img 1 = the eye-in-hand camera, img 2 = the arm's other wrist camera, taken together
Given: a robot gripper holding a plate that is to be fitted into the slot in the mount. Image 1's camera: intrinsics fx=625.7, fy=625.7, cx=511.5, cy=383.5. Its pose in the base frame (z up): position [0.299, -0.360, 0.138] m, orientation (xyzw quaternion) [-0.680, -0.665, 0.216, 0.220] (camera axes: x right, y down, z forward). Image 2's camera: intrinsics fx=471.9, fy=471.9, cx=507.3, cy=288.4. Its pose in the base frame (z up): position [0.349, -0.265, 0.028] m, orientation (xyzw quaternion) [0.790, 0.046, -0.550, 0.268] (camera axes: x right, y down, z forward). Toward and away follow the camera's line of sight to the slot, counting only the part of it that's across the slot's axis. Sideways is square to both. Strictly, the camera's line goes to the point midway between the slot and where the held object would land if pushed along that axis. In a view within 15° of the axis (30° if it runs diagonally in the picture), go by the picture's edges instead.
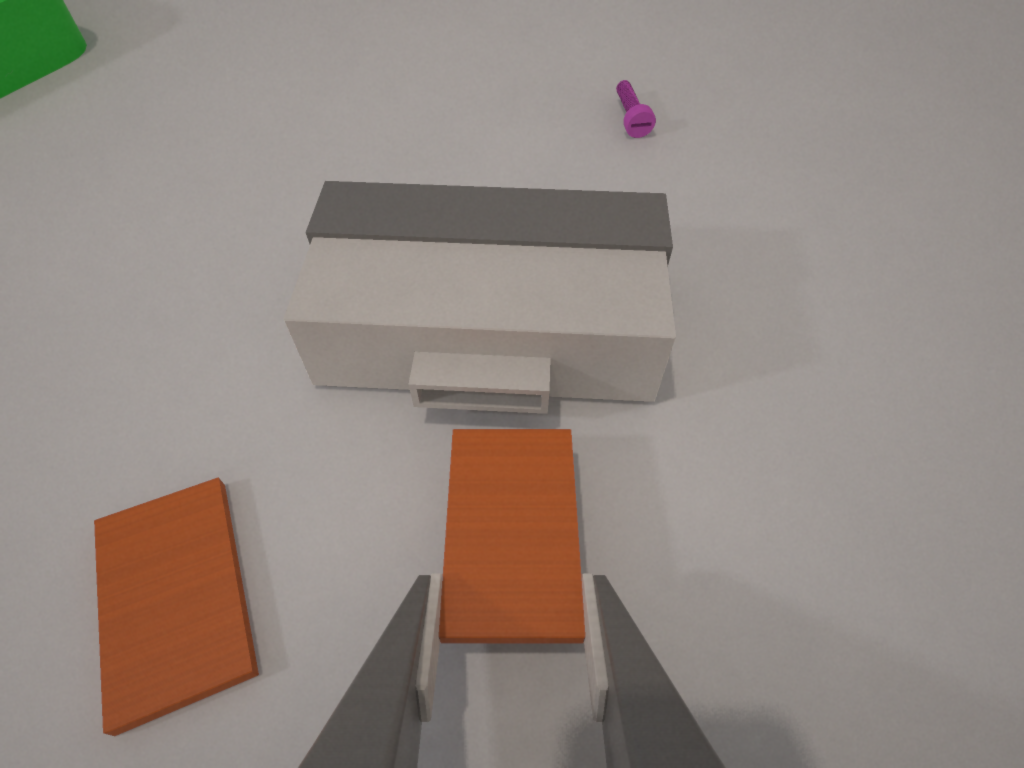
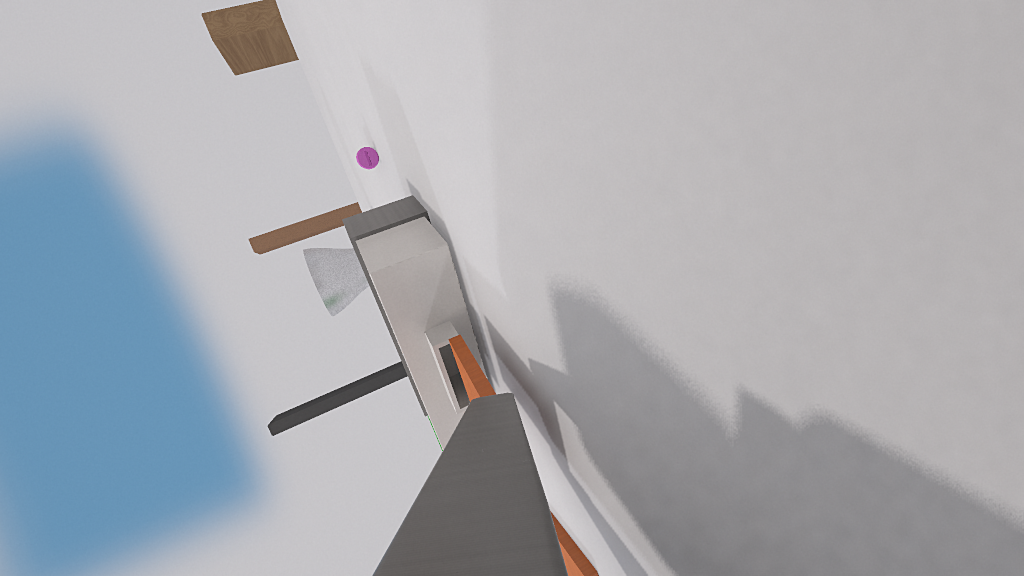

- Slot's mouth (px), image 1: x=479, y=399
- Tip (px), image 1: x=511, y=433
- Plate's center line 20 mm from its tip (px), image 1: x=511, y=511
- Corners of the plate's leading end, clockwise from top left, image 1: x=452, y=428, x=571, y=428, x=570, y=438, x=453, y=438
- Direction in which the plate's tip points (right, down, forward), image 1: [0.00, -0.79, 0.61]
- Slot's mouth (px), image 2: x=458, y=376
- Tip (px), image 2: x=465, y=369
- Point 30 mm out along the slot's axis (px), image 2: x=490, y=434
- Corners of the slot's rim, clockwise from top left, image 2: x=438, y=348, x=455, y=341, x=475, y=401, x=460, y=409
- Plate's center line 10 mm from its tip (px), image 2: x=474, y=386
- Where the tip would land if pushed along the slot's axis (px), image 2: x=457, y=356
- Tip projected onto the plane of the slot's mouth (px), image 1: x=513, y=406
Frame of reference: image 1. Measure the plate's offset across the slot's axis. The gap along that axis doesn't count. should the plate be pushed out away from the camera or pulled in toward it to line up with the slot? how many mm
pulled in toward the camera, 1.6 mm
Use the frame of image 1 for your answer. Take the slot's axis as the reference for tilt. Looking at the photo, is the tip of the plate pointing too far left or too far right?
It's pointing too far left.
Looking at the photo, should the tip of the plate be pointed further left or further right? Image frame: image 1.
It should be pointed further right.
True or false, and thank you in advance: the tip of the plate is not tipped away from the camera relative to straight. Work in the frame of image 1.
False
